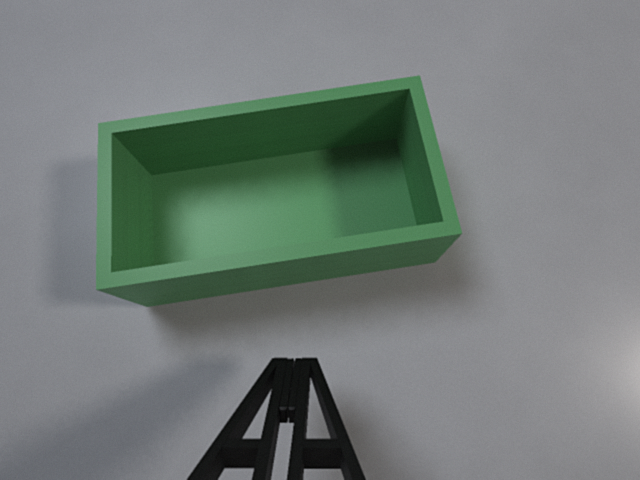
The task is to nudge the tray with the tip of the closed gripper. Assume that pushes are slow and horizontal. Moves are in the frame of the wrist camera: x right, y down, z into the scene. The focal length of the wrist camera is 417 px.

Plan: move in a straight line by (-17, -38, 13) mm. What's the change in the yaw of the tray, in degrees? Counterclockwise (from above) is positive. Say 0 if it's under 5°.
-17

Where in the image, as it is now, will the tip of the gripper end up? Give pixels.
(237, 215)

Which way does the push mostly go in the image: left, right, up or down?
up

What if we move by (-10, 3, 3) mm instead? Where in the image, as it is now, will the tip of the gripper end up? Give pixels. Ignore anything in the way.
(256, 372)

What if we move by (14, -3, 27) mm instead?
(344, 330)

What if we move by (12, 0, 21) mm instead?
(337, 342)

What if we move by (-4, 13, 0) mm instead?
(279, 414)

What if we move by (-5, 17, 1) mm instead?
(275, 429)
